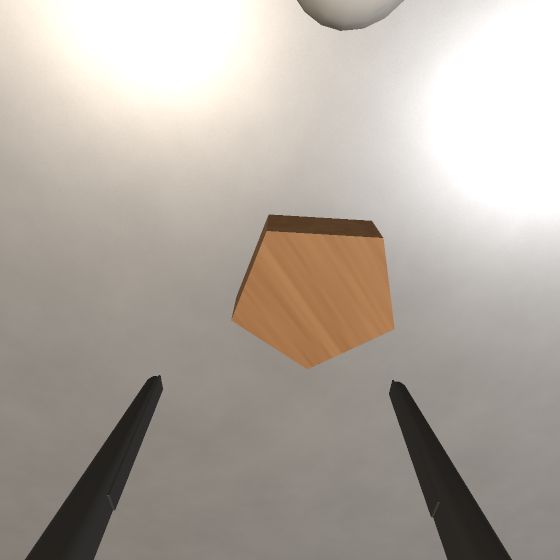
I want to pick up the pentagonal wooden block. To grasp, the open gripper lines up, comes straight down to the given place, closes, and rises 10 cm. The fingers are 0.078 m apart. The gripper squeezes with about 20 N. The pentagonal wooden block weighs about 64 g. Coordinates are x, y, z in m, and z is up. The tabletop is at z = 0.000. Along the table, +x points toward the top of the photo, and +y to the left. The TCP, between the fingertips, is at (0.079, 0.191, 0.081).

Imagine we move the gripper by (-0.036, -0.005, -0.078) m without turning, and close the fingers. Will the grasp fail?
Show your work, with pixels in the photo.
Open fingertips: (221, 327) and (354, 330)
Their height above the table: 0.003 m
Way in: clear.
The fingers overlap it by 0.020 m from their tips.
They meet a corner or a slope.
That's too steep for friction to hold.
Answer: Yes.

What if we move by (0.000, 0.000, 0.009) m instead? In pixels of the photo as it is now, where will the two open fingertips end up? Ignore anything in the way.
(152, 404) and (398, 409)

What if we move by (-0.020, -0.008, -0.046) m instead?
(213, 342) and (374, 346)

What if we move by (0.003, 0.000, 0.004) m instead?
(156, 386) and (395, 391)

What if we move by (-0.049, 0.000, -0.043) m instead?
(203, 389) and (353, 392)

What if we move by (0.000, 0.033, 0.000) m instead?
(64, 381) and (292, 386)

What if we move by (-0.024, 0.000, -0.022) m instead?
(186, 385) and (367, 389)

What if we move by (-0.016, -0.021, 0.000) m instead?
(228, 414) and (442, 419)

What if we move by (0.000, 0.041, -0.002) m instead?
(47, 376) and (271, 381)
